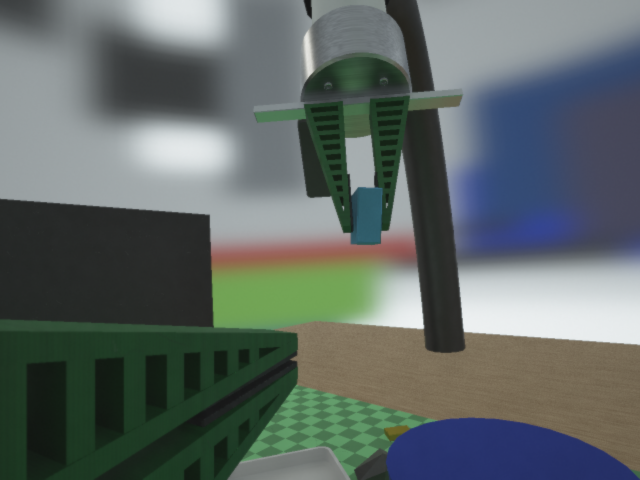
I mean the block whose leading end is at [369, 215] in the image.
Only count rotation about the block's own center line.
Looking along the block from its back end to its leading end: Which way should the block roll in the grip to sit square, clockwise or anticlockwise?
clockwise
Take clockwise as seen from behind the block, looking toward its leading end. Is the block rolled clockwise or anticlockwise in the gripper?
anticlockwise
